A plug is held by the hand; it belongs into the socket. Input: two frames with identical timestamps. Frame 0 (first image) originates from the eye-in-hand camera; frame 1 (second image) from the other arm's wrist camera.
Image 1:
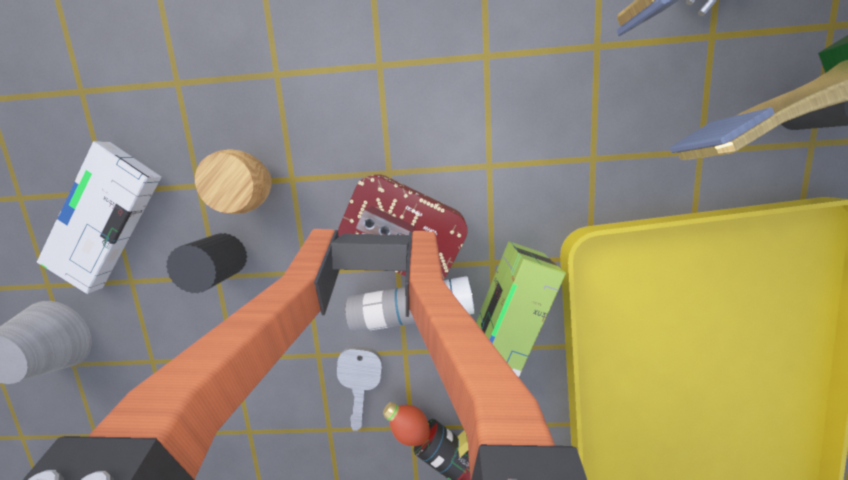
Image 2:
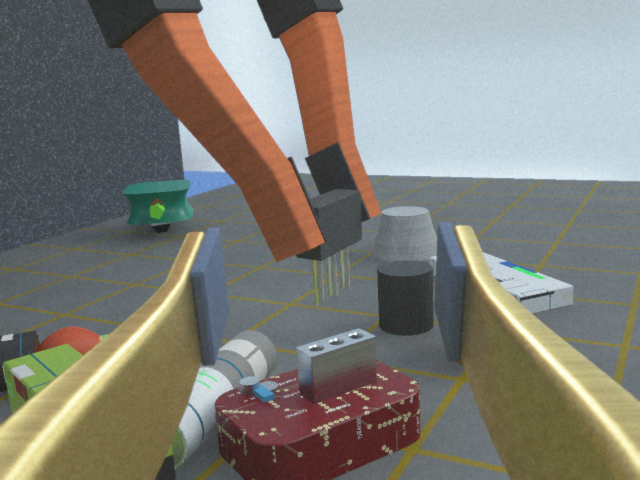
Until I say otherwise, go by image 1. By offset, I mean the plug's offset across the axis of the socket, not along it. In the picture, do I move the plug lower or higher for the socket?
Move it lower in the picture.
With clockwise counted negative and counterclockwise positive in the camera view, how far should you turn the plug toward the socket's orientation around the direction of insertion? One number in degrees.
-24.2°
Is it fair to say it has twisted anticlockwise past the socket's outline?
Yes
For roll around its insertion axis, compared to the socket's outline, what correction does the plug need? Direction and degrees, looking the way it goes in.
Clockwise 24.2°
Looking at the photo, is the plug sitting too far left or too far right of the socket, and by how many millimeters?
Too far right, 2 mm
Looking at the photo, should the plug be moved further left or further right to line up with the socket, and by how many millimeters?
Further left, 2 mm
